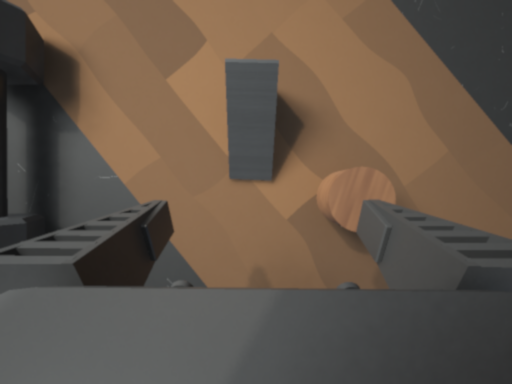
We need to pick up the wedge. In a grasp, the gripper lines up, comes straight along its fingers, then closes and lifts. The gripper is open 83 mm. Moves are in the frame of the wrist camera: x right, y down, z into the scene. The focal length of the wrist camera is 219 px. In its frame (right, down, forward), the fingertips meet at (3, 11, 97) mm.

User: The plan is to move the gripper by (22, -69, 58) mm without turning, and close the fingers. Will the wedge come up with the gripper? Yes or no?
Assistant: No
